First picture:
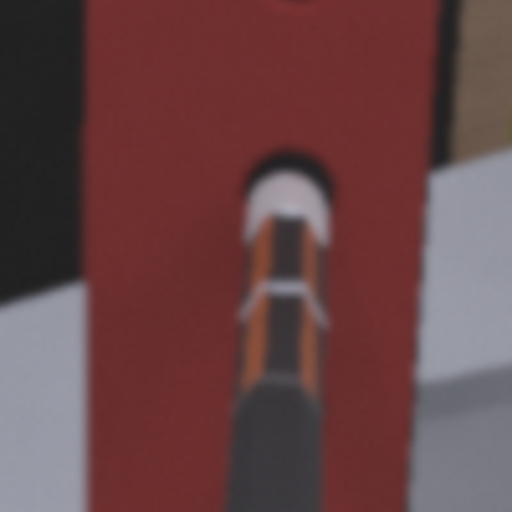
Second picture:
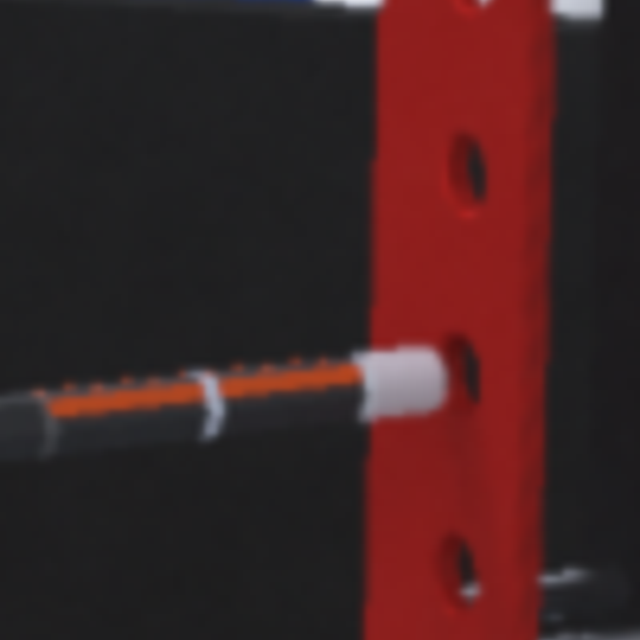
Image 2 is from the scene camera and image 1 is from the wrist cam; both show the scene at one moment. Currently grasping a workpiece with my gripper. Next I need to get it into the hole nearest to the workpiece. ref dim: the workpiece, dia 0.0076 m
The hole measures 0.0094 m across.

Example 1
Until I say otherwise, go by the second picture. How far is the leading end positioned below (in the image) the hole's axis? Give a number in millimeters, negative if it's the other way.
+0.1
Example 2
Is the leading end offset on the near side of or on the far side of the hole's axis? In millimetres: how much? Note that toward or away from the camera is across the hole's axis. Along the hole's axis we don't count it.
0.2 mm to the far side
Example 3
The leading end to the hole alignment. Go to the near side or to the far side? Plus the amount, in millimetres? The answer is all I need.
0.2 mm to the near side
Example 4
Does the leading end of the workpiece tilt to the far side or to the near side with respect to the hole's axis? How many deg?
0 deg
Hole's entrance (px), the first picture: x=289, y=196
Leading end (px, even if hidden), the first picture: x=287, y=207
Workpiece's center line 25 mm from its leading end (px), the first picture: x=283, y=295
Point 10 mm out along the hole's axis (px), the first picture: x=288, y=229
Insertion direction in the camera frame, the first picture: [-0.09, -0.45, 0.89]
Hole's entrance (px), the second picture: x=458, y=374
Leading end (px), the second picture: x=435, y=378
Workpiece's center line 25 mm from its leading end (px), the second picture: x=250, y=399
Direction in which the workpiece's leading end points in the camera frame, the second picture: [0.87, -0.05, 0.49]
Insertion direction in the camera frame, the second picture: [0.87, -0.05, 0.49]
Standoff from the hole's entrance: 3.1 mm
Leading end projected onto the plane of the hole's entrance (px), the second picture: x=457, y=375
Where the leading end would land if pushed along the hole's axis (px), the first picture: x=287, y=197
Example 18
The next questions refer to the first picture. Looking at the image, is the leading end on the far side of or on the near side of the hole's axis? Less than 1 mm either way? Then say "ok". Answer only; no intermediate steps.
ok
